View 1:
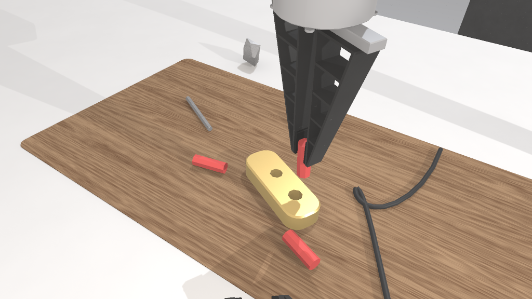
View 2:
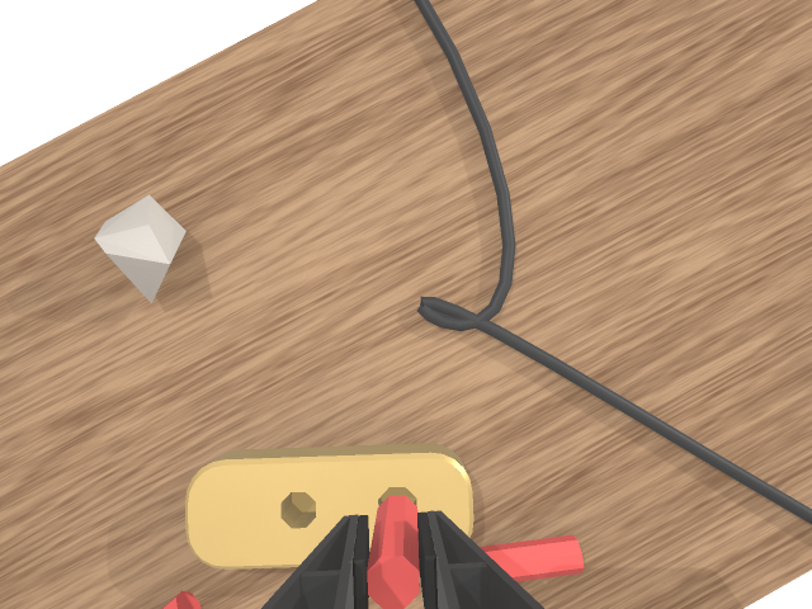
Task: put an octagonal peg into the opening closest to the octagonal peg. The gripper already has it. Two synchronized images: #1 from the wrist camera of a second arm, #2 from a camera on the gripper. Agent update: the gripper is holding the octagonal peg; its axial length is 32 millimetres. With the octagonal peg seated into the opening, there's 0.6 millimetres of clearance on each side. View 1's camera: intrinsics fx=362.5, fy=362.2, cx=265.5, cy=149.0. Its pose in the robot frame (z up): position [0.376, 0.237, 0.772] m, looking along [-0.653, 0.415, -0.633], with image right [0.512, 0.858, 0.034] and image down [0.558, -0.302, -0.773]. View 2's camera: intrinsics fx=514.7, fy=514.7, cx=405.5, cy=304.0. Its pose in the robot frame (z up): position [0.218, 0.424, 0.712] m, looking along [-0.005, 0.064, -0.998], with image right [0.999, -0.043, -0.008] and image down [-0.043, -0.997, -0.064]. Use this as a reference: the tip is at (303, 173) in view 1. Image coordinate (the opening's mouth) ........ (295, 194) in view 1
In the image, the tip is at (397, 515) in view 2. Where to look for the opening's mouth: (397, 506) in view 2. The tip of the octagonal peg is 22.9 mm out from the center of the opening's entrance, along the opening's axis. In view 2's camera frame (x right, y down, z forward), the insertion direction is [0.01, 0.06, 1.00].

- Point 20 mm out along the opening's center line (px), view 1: (297, 177)
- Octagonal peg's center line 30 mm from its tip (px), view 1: (305, 144)
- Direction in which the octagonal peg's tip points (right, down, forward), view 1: [0.02, 0.76, 0.65]
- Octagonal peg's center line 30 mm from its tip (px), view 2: (393, 576)
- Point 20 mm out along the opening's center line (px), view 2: (395, 531)
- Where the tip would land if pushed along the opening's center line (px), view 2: (399, 489)
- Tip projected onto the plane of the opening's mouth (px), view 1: (300, 193)
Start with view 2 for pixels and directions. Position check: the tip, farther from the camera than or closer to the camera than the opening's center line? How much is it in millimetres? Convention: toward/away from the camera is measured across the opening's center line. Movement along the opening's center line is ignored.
Closer, 5.1 mm
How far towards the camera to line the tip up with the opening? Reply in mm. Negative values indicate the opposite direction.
-5.1
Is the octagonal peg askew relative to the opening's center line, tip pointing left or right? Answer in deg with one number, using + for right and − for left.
0
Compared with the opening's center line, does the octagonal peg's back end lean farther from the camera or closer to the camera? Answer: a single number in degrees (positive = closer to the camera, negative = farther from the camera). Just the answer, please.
-4
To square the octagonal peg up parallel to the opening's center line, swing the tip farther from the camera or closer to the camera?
Farther
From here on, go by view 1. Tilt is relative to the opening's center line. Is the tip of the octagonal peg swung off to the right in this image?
Yes.
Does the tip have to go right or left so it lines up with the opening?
Left
